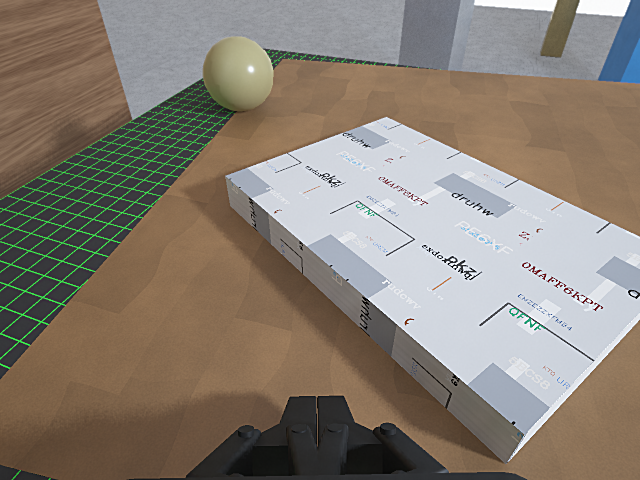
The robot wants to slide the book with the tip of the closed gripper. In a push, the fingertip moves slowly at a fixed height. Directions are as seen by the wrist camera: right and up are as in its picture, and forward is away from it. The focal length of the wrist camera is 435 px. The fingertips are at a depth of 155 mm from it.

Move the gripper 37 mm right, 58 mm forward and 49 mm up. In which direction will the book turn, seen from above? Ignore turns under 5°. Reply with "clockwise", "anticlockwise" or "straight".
straight
